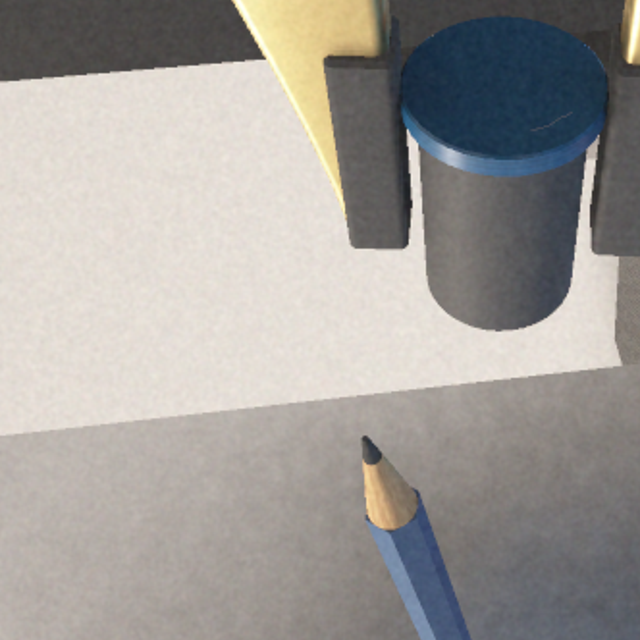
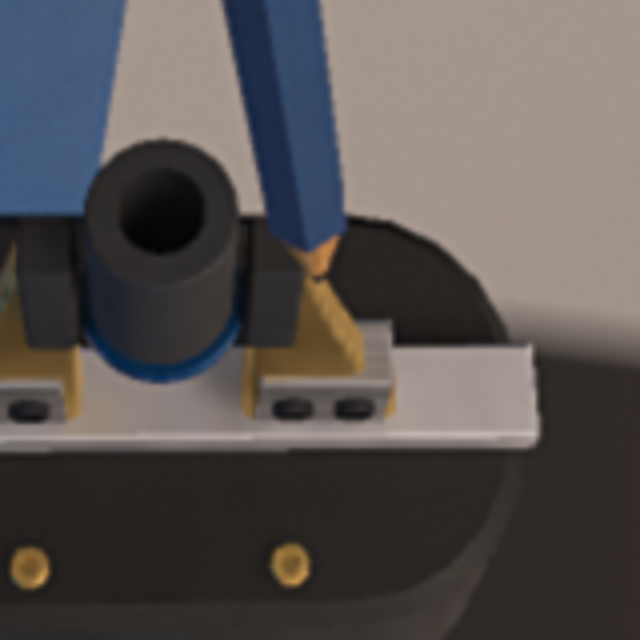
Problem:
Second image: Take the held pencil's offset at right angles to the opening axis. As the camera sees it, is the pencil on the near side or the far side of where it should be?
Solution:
the near side
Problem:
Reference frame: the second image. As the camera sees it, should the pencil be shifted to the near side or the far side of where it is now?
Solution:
the far side
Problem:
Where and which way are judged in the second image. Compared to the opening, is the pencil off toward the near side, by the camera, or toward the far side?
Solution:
Toward the near side, 12 mm.
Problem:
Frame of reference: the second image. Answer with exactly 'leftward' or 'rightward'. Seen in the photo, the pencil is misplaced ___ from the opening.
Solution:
rightward
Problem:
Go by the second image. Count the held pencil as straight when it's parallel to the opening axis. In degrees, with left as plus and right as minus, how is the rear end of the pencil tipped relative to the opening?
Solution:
+7°
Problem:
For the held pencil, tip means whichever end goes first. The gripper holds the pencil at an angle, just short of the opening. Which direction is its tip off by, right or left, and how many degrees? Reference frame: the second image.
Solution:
Right, 7 degrees
